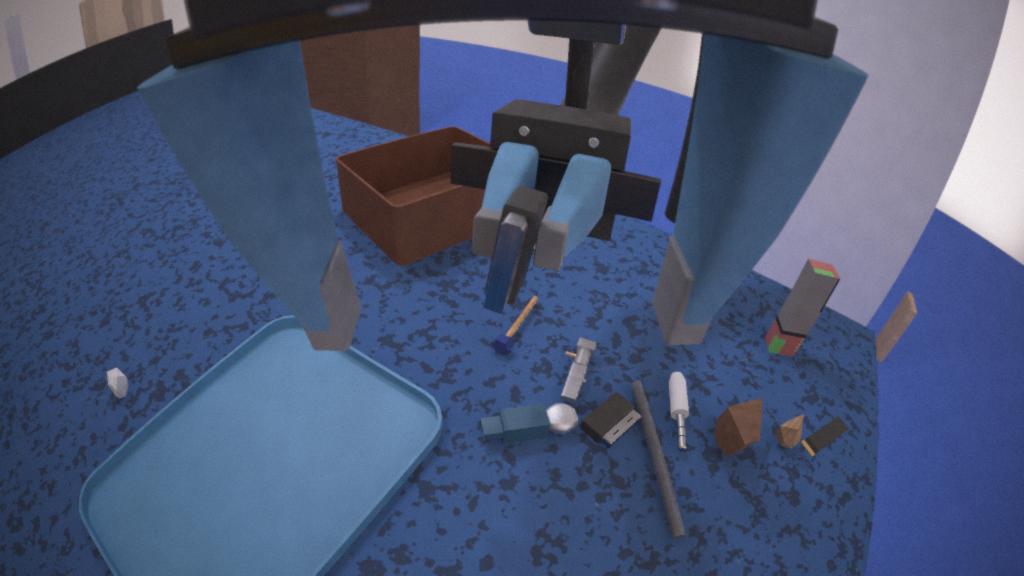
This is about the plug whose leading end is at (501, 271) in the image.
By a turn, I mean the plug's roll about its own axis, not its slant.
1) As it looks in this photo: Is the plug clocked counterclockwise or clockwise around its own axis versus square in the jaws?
Clockwise

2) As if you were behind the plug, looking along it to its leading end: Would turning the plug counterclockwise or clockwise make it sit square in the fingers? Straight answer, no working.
Clockwise

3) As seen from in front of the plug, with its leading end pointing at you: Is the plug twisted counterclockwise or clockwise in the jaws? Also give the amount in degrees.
Clockwise, 7.5 deg

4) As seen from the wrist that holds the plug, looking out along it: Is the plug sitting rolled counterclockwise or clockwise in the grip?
Counterclockwise
